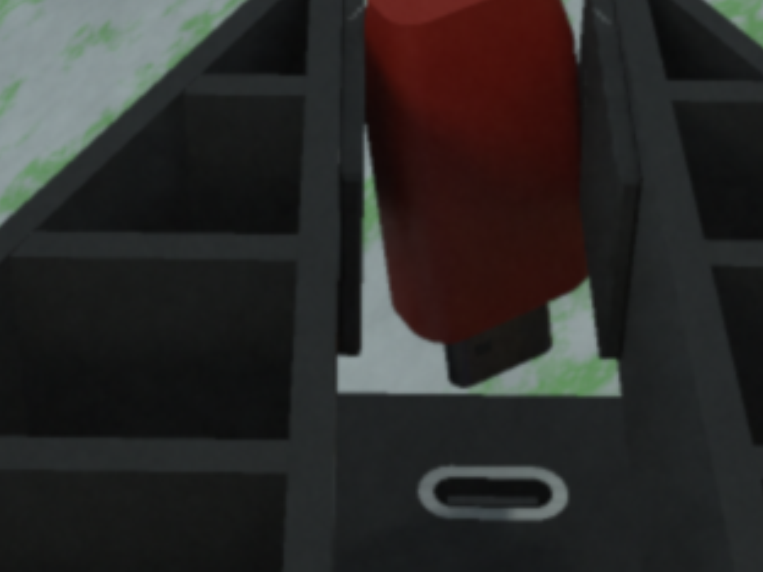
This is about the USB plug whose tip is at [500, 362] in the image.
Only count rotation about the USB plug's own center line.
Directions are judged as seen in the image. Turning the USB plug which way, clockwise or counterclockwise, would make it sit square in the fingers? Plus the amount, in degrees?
clockwise, 27°
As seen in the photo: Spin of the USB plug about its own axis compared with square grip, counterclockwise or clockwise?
counterclockwise
